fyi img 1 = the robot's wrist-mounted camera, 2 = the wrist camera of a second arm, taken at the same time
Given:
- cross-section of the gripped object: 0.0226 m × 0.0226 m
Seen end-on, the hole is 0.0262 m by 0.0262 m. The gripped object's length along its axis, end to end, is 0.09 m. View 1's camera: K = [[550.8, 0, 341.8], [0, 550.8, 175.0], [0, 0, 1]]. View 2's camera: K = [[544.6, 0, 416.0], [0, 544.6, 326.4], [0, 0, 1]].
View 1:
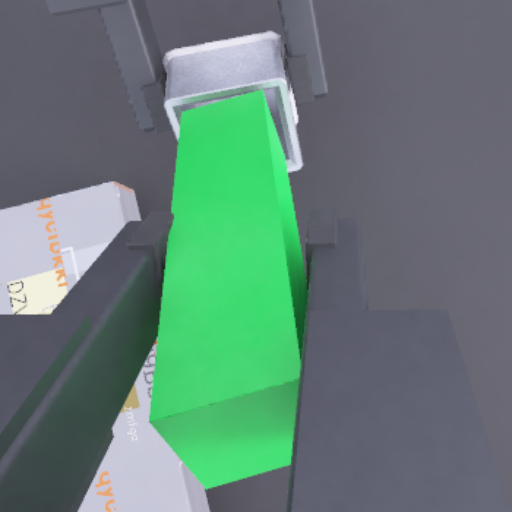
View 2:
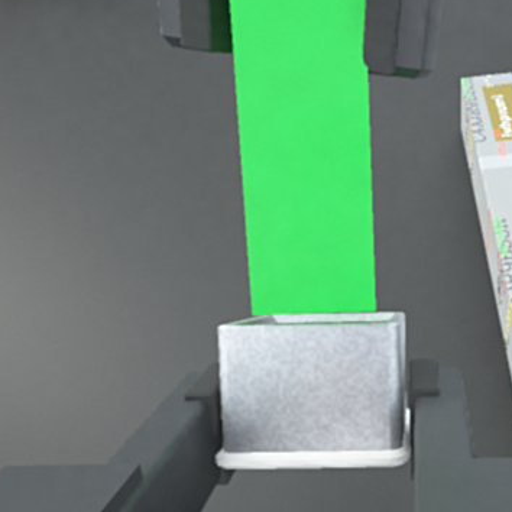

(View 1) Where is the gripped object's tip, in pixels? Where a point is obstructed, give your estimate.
[235, 134]
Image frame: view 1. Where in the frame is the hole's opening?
[238, 138]
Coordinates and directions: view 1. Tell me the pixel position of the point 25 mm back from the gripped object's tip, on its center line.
[238, 187]
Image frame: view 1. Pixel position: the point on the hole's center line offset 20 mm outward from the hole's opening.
[242, 183]
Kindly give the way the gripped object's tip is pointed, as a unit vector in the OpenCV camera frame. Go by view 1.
[-0.18, -0.58, 0.79]
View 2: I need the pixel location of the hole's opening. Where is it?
[322, 318]
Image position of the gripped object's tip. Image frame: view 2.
[320, 305]
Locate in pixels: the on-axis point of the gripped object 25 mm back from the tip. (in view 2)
[313, 180]
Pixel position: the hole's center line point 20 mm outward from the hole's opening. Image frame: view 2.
[319, 223]
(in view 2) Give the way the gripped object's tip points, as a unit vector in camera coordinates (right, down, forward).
[0.02, 0.99, 0.17]
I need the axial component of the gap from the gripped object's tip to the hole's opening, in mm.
2.9
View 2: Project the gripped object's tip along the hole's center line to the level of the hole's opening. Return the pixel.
[320, 319]
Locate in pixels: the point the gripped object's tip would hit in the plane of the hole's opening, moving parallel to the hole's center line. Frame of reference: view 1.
[234, 128]
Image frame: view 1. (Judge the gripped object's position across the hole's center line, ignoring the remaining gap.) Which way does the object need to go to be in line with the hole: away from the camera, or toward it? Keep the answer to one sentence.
It needs to go away from the camera.
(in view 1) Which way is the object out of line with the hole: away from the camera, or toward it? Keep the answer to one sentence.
It is out of line toward the camera.
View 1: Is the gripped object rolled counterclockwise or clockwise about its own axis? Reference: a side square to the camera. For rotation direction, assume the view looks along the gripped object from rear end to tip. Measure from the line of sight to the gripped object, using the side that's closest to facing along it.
counterclockwise
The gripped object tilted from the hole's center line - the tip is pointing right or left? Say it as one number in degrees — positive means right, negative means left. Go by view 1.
1
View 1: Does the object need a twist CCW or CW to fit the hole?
It needs a 5° twist CW.
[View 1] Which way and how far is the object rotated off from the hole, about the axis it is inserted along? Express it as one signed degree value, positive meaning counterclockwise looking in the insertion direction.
+5°
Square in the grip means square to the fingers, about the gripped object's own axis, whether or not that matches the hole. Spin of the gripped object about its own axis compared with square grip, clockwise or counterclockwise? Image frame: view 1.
counterclockwise
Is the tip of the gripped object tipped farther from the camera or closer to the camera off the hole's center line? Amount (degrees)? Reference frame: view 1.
5° farther
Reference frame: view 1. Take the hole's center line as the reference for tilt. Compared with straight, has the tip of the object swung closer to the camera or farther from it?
farther
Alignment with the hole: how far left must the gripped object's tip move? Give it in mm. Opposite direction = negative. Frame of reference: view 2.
-0.5
